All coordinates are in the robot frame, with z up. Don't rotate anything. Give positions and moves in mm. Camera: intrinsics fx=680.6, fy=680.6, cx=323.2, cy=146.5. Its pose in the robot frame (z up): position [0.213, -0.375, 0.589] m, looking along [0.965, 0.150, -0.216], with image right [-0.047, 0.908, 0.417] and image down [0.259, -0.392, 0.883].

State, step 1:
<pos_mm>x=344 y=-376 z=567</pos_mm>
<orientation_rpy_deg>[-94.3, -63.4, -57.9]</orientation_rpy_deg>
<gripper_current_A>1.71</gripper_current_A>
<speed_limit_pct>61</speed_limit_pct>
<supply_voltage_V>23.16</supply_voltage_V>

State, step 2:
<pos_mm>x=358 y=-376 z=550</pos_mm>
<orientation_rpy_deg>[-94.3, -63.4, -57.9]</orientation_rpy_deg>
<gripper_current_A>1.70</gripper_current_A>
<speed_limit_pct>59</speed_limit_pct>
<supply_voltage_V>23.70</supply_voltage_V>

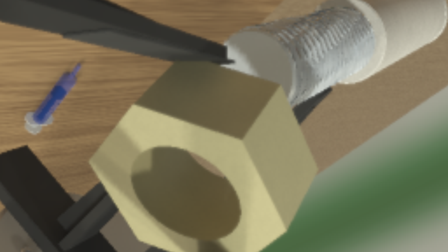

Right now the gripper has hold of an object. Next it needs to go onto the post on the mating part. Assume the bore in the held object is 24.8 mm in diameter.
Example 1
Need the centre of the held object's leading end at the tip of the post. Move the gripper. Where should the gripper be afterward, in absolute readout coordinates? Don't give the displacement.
x=372 y=-363 z=533

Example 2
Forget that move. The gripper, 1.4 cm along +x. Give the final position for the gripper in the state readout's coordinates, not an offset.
x=372 y=-376 z=550
